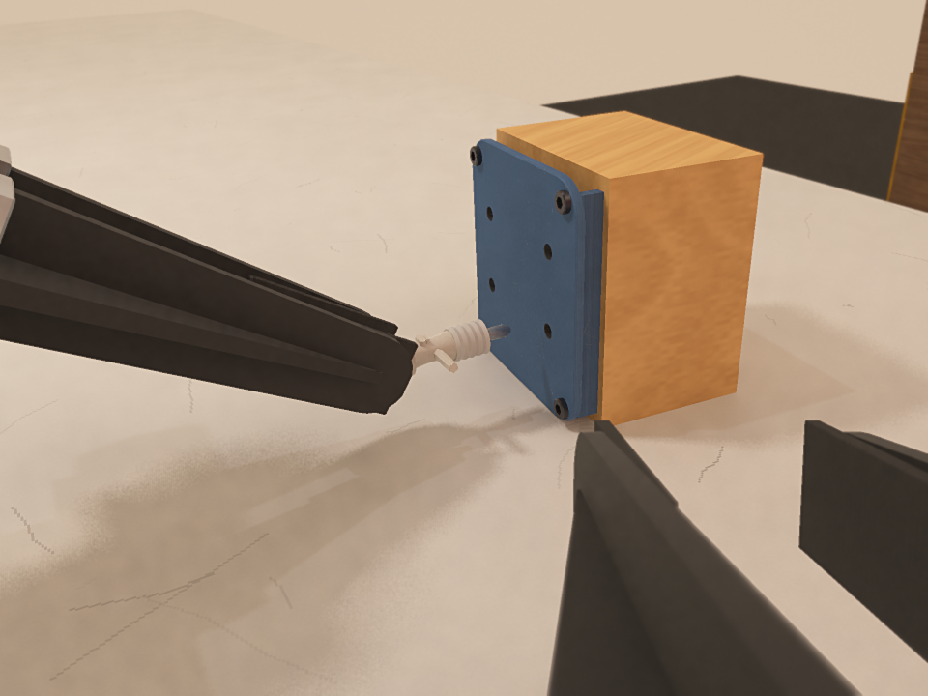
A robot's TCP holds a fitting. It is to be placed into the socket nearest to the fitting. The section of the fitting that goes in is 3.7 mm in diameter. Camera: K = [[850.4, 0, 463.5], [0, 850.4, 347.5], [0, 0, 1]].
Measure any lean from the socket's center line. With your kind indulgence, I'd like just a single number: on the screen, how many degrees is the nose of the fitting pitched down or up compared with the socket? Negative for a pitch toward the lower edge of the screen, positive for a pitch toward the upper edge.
+2°
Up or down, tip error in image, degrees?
Up 2°
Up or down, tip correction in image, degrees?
Down 2°
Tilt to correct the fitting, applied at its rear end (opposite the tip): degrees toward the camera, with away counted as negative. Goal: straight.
-4°
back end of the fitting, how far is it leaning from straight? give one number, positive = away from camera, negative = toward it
-4°
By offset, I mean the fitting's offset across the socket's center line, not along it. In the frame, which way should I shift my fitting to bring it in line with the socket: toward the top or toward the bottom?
bottom
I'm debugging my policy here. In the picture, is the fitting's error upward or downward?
Upward
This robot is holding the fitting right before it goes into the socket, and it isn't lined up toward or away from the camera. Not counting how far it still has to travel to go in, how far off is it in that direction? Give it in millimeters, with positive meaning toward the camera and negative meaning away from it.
-6.6 mm
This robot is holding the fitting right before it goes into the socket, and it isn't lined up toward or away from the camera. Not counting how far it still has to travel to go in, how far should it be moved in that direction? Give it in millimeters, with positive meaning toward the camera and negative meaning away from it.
+6.6 mm
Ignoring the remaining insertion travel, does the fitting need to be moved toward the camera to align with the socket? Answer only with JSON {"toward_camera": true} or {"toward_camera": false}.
{"toward_camera": true}
